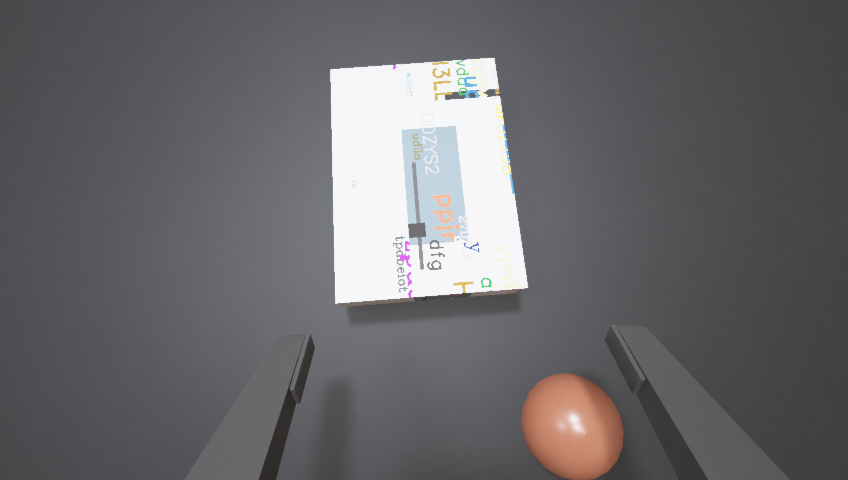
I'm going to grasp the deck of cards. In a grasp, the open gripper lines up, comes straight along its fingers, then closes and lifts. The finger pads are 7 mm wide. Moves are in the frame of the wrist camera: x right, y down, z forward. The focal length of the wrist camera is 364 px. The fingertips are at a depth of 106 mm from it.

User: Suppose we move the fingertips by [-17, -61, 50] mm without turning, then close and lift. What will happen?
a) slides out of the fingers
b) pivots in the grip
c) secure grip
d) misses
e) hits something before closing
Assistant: c

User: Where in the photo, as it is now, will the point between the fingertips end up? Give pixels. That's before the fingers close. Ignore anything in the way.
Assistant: [408, 164]

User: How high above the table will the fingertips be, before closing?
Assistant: 8 mm
